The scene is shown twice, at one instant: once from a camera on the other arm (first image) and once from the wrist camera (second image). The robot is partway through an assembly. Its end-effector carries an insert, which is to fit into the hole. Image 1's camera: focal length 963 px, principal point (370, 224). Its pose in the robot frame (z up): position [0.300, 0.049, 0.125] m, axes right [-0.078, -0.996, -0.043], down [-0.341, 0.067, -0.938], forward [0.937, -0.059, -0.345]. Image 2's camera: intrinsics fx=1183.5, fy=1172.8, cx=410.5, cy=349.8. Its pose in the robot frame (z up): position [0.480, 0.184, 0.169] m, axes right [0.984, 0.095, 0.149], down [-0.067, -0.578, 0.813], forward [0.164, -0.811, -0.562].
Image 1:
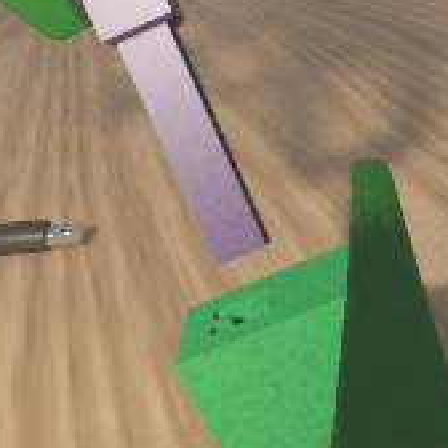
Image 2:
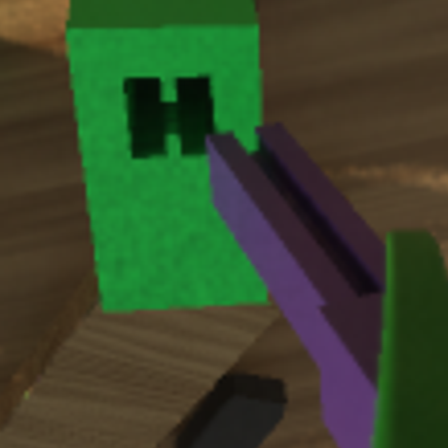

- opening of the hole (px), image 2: (171, 117)
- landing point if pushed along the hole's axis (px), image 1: (260, 283)
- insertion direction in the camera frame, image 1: [0.38, 0.86, 0.34]
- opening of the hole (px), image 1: (240, 310)

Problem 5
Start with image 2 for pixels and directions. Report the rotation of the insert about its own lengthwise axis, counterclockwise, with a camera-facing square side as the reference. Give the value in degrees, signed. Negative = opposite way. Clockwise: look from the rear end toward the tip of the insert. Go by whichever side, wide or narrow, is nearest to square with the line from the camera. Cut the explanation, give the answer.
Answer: -29
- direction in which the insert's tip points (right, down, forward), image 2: [-0.41, -0.53, 0.75]
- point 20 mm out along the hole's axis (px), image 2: (172, 182)
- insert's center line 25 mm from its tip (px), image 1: (194, 141)

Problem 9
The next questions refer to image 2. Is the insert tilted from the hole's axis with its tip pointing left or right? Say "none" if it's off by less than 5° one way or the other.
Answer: left

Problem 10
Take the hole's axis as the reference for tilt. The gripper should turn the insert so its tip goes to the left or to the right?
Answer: So the tip goes to the right.

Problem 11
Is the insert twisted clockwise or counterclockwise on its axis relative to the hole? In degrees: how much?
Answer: 2° counterclockwise
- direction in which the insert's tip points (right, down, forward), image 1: [0.40, 0.91, 0.11]

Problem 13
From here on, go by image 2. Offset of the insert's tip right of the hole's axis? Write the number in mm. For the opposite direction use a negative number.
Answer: 9.8

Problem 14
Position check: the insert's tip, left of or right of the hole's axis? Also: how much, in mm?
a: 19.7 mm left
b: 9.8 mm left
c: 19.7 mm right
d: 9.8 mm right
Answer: d
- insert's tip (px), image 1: (245, 253)
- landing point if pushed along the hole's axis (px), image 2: (243, 141)
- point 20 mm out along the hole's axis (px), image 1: (196, 224)
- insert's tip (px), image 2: (246, 163)

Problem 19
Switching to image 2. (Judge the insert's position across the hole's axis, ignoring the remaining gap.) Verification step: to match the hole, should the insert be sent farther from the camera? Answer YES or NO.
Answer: NO
